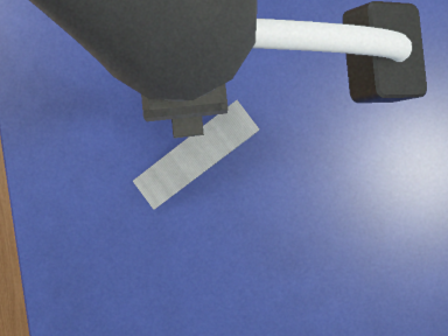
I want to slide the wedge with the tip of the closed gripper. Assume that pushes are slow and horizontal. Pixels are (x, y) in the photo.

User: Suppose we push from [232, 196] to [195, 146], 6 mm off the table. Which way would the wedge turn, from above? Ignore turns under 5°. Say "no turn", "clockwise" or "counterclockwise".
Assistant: clockwise
